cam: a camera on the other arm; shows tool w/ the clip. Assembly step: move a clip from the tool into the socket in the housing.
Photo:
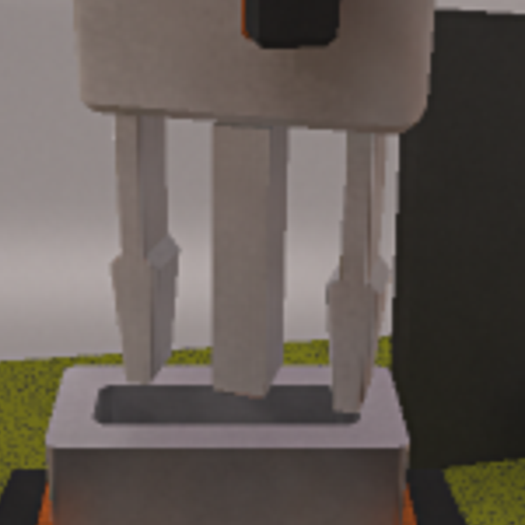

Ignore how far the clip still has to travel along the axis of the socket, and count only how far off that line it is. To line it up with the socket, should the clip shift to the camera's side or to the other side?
the other side
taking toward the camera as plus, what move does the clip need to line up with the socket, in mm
-5 mm
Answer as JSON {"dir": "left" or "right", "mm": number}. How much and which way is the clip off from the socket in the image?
{"dir": "right", "mm": 2}
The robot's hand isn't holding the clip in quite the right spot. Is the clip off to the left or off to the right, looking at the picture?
It's off to the right.
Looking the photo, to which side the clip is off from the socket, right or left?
Right
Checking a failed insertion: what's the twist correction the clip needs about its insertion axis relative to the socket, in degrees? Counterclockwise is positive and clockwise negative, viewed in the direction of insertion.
16°
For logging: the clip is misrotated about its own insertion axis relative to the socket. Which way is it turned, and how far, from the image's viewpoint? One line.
clockwise 16 degrees
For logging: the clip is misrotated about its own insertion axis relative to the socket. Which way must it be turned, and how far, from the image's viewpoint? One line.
counterclockwise 16 degrees
